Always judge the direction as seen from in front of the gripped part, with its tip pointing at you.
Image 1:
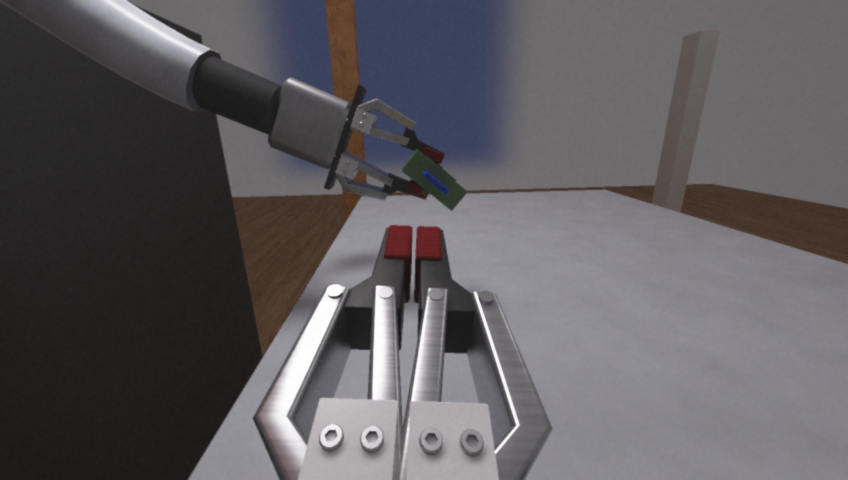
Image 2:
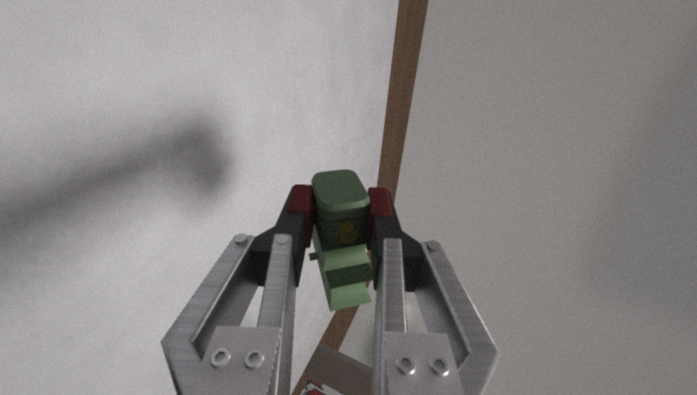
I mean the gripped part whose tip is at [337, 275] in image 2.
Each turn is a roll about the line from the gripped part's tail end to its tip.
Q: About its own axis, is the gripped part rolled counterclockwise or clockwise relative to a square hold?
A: clockwise
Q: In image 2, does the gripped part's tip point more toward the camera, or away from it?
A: away
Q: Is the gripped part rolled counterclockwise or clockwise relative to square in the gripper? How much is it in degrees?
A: clockwise, 16.6°
